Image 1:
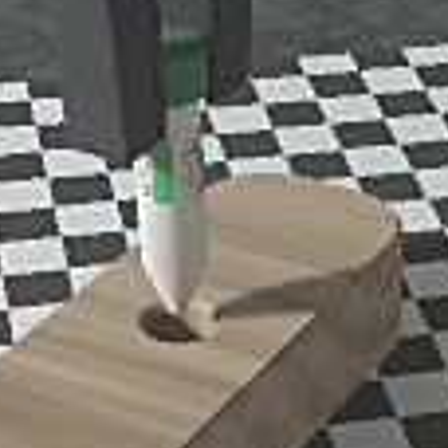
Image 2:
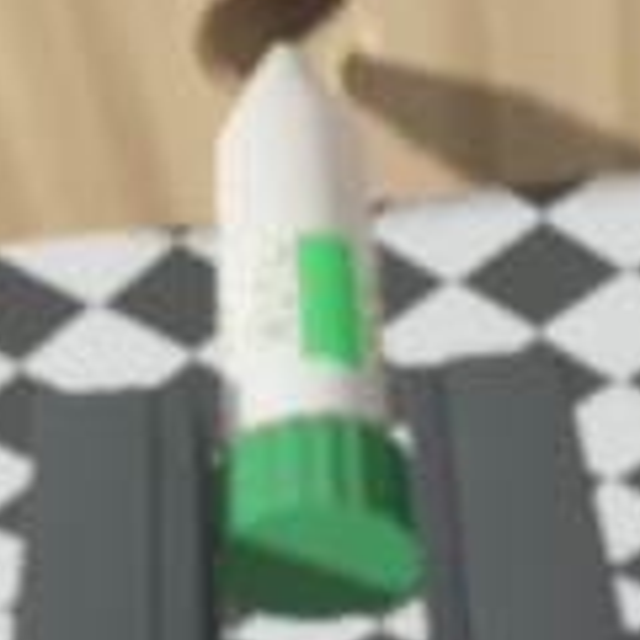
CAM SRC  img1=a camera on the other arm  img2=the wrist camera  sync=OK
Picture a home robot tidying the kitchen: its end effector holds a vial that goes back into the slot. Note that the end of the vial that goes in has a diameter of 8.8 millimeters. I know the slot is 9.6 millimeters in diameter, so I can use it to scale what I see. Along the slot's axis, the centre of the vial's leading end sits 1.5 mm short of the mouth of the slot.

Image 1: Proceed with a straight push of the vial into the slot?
Yes. It's lined up and straight, so guide it straight in.
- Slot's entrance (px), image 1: (179, 320)
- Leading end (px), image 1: (178, 311)
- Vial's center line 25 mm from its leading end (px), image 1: (167, 140)
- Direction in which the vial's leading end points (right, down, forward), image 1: [-0.02, 0.79, 0.62]
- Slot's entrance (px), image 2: (286, 42)
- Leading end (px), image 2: (286, 58)
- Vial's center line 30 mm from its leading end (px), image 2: (308, 446)
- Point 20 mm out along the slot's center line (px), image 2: (300, 287)
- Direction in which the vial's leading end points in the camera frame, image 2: [-0.06, -0.78, 0.62]
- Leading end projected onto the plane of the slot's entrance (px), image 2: (285, 41)
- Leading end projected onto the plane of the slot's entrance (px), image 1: (179, 320)
